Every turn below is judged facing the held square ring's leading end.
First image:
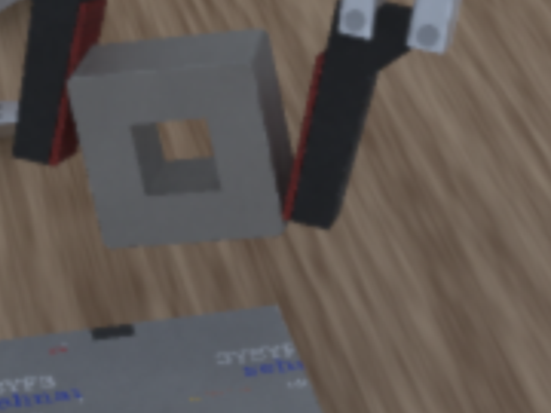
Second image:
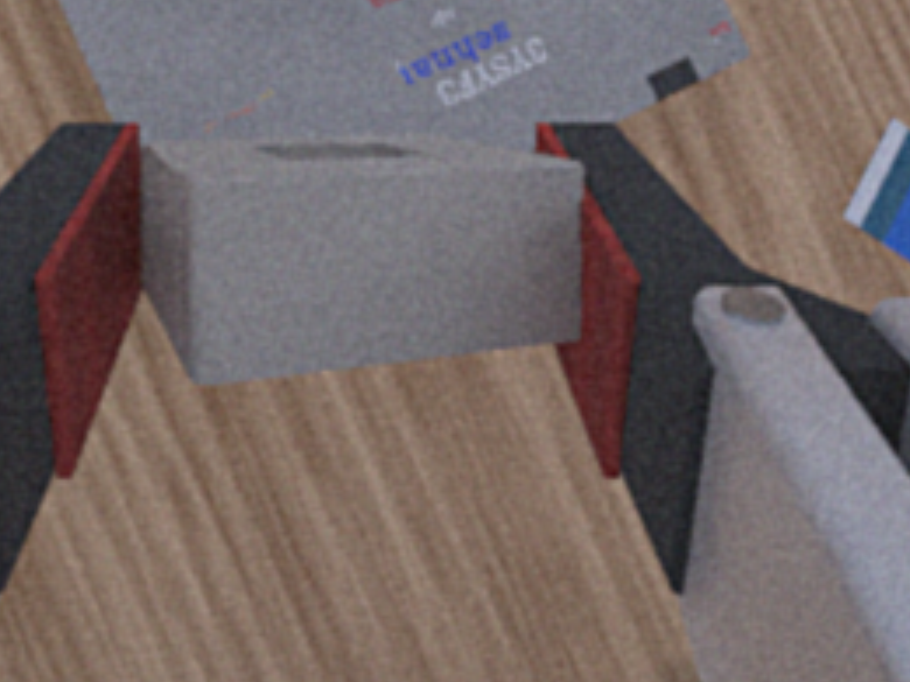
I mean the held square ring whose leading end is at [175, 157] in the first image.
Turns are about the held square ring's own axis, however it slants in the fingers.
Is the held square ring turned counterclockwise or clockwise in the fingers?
Counterclockwise
